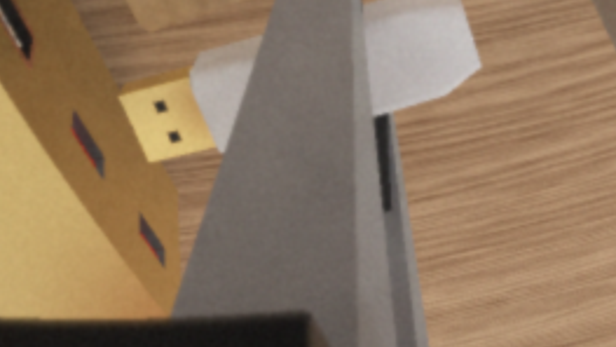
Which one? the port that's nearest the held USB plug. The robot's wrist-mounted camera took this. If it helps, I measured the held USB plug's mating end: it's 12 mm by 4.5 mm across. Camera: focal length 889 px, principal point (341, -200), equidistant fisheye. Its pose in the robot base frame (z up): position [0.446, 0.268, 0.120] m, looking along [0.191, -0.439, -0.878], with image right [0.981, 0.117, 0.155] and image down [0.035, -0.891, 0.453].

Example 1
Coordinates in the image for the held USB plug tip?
(136, 123)

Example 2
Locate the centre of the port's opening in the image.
(88, 145)

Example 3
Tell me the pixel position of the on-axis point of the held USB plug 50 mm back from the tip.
(461, 31)

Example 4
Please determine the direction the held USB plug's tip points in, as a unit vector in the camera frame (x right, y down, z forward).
[-0.95, 0.31, 0.06]

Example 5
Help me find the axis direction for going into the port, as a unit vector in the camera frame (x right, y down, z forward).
[-0.96, 0.27, -0.03]

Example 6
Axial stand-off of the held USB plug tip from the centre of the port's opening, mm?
9 mm

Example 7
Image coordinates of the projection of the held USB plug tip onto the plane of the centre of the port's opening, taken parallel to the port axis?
(79, 135)

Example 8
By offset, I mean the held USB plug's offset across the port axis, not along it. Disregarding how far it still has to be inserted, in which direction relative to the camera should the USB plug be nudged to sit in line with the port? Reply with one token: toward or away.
away

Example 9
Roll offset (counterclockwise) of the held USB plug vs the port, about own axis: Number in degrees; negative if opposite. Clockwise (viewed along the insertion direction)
-21

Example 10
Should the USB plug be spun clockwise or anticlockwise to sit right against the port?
anticlockwise

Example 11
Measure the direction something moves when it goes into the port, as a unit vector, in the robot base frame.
[-0.94, -0.34, 0.00]

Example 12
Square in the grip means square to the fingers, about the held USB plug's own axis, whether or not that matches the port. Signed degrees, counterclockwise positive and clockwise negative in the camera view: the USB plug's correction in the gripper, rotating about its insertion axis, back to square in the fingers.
21°

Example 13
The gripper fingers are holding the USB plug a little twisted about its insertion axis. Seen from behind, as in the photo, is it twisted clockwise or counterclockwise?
Clockwise

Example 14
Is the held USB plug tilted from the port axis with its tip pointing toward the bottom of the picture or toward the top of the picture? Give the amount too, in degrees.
Down, 1 degree

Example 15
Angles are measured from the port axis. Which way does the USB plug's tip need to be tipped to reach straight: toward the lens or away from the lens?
Toward the lens, by 6°.

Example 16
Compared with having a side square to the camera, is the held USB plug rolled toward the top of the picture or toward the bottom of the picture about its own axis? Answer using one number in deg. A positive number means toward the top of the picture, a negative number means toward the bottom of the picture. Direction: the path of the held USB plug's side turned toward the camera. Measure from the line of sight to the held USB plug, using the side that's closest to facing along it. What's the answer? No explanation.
-24

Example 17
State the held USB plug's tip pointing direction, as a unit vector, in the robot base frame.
[-0.91, -0.42, -0.06]

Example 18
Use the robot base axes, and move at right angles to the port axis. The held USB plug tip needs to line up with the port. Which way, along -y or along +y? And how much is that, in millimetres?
-y, 3 mm

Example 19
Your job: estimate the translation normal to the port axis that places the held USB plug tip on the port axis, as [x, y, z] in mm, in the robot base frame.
[1.1, -3.1, -0.7]
